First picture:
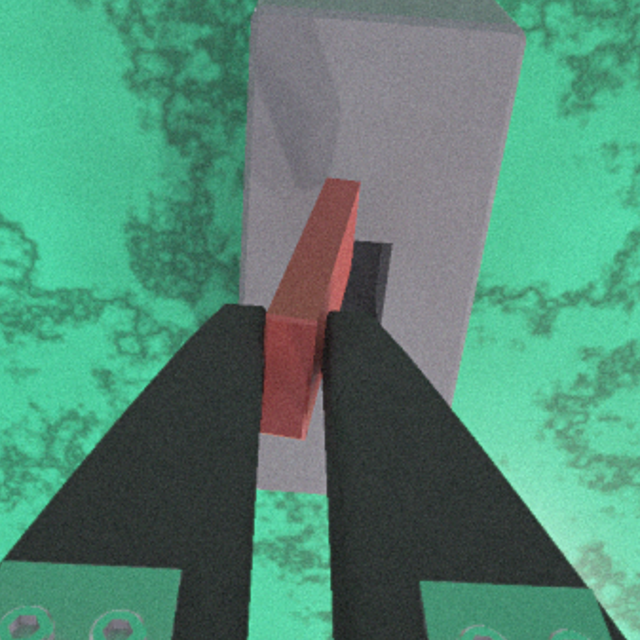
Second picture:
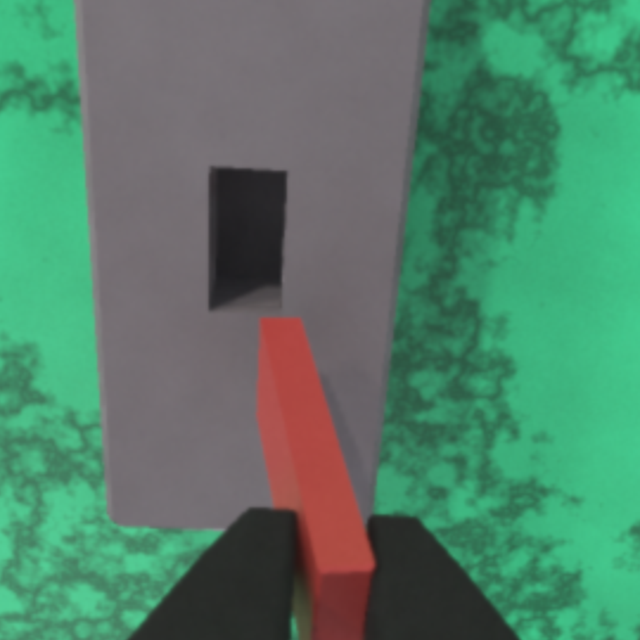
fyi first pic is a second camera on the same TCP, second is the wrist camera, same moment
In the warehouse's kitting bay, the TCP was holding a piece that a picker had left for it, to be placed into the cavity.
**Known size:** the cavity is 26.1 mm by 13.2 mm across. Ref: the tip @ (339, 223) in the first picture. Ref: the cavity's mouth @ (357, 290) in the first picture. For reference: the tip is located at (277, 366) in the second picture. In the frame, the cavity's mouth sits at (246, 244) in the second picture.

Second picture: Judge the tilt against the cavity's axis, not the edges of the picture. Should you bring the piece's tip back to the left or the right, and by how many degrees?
The right, 8°

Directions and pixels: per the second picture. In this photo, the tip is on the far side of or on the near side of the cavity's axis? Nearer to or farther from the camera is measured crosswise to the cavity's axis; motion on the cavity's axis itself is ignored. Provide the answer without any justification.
far side

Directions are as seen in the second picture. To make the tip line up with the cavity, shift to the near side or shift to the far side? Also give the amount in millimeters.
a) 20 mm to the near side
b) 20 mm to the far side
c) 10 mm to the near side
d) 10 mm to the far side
a

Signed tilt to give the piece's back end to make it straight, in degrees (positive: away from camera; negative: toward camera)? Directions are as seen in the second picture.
-4°

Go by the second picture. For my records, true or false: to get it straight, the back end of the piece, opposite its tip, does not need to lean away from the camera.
True

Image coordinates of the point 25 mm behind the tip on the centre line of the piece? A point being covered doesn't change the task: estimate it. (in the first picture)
(323, 268)

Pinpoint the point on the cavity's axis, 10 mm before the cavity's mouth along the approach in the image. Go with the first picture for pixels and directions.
(358, 312)

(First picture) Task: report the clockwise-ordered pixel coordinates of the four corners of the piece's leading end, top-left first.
(329, 179), (358, 182), (348, 265), (321, 261)

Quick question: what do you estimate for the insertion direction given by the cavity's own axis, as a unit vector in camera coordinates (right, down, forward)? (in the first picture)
[0.04, -0.48, 0.88]

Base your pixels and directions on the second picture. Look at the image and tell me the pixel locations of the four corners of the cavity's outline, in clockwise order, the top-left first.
(209, 166), (287, 171), (281, 315), (208, 311)

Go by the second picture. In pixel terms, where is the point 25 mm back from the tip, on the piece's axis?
(296, 444)

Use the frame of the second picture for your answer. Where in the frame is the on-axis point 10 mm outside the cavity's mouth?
(244, 262)

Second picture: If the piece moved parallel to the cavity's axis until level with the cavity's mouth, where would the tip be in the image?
(278, 351)

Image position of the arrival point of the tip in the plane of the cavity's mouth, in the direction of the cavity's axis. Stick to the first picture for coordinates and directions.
(338, 210)

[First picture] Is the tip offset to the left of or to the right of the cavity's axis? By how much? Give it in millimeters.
3 mm left

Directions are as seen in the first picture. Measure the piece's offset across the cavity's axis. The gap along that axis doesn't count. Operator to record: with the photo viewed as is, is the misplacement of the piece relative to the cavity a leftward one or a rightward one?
Leftward
